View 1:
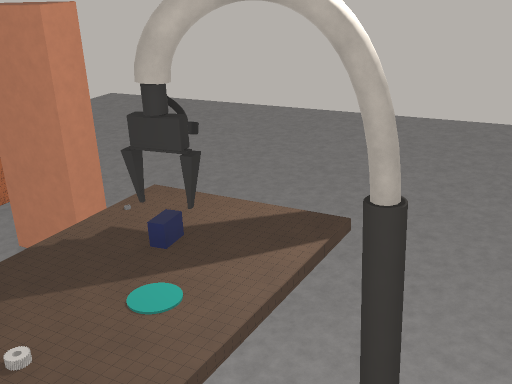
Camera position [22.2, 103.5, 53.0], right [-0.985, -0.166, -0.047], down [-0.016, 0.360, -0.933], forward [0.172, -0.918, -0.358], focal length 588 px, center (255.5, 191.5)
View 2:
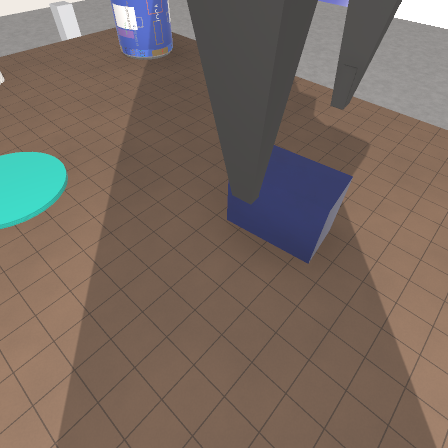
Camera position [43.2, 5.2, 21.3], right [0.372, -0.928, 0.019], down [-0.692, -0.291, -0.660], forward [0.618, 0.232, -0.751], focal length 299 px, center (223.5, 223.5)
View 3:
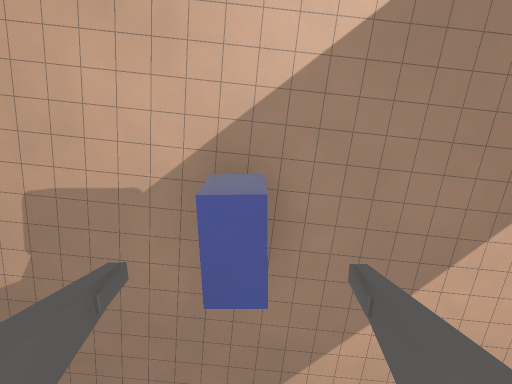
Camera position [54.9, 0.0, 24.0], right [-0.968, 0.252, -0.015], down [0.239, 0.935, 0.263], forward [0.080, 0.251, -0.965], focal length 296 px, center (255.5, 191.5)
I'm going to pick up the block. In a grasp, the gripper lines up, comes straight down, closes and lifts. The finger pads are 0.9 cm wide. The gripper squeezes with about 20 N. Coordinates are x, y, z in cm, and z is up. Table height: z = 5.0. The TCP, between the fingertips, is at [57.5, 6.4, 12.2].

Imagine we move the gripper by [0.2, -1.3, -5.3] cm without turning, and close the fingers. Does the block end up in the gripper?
Yes

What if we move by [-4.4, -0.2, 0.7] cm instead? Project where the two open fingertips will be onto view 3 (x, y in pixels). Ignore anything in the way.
[218, 251] and [460, 252]

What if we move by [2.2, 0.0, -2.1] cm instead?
[105, 259] and [294, 260]

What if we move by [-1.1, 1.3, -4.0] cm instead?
[183, 250] and [351, 251]

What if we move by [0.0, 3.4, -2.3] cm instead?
[168, 302] and [347, 304]

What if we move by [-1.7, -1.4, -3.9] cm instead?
[177, 206] and [353, 207]

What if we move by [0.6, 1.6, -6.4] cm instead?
[169, 243] and [315, 244]

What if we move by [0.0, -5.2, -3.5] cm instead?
[120, 148] and [311, 148]
